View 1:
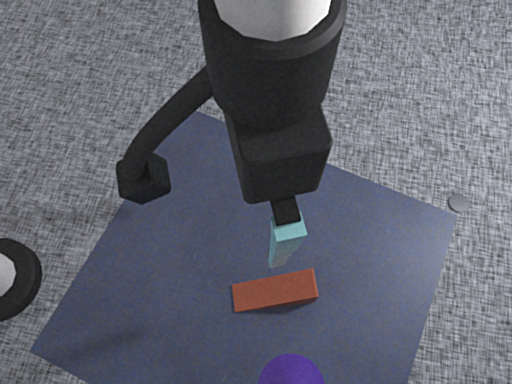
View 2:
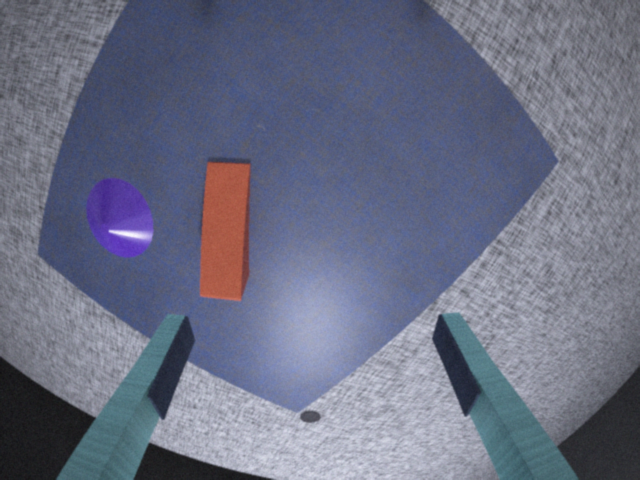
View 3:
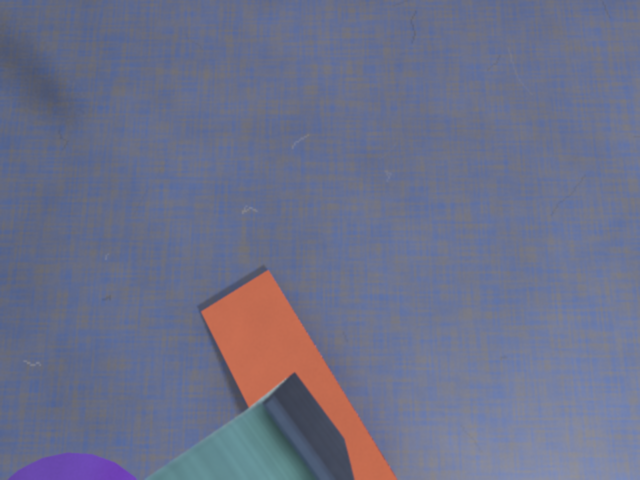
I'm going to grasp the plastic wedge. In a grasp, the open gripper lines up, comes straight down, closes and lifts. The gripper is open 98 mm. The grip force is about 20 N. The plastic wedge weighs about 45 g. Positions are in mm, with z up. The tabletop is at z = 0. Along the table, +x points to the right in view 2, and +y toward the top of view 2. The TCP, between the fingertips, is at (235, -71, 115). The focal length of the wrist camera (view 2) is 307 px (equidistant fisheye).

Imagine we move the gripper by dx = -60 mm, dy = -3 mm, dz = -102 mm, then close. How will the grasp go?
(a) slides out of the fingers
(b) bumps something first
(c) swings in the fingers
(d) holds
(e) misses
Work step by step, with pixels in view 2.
Open fingertips: (163, 233) and (296, 232)
Their height above the table: 14 mm
Way in: clear.
The fingers overlap it by 9 mm from their tips.
Width at the pads: 30 mm
Once gripped, the pads press on it about 5° from head-on.
Weight: about 45 g
Center of mass: (225, 244), 9 mm horizontally from the middle of where it's gripped
The pads can hold that.
Answer: d

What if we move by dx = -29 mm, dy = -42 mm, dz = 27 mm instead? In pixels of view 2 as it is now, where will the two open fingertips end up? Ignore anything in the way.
(144, 428) and (364, 443)

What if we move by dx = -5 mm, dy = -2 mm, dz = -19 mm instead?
(196, 303) and (410, 303)

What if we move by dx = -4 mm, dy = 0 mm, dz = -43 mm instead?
(210, 274) and (400, 273)
